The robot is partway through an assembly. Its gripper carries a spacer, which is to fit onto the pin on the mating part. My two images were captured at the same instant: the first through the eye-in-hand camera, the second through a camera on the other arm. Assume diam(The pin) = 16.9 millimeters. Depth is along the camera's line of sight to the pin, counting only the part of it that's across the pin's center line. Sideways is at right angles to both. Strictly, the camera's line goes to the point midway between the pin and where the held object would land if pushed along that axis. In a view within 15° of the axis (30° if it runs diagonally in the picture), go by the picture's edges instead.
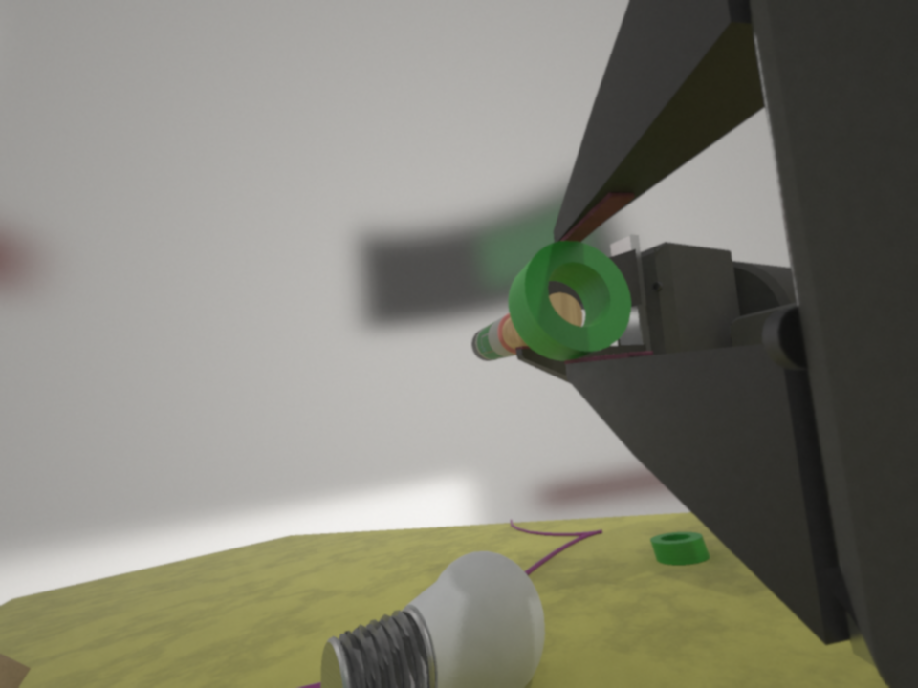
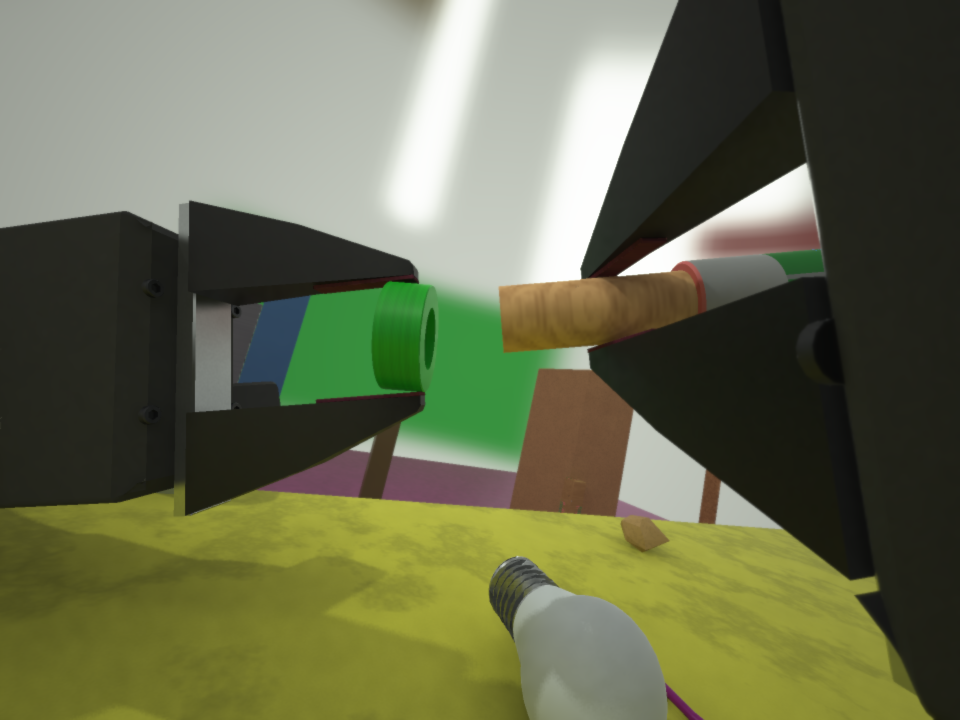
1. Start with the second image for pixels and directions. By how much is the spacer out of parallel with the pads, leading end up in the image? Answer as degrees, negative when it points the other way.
-9

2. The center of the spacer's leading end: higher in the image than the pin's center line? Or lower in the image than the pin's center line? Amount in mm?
Lower, 4 mm

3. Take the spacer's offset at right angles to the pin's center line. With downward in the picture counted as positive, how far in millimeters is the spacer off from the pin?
+4 mm

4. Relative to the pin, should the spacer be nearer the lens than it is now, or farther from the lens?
Nearer

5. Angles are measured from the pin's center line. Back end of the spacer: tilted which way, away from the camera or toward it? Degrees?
Toward the camera, 2°

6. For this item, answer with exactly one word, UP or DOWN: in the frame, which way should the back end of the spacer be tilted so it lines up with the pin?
DOWN

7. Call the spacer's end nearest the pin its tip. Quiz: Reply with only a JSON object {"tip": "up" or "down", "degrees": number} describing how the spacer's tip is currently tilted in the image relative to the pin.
{"tip": "down", "degrees": 9}

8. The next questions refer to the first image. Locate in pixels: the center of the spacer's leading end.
(557, 309)

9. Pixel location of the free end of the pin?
(561, 316)

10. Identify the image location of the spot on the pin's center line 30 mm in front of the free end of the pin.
(611, 296)

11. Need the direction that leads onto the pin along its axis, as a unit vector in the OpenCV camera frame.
[-0.20, 0.10, 0.98]

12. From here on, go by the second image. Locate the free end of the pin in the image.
(501, 319)

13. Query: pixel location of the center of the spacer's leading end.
(430, 339)

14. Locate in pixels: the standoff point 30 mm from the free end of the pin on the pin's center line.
(385, 329)

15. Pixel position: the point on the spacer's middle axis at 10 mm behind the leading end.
(395, 336)

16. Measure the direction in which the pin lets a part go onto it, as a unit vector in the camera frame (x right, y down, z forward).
[1.00, -0.08, -0.04]

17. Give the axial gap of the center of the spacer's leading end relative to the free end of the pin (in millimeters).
21 mm

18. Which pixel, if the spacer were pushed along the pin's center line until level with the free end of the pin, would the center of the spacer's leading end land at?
(502, 333)

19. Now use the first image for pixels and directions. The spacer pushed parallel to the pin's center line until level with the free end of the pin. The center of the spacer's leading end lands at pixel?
(530, 321)
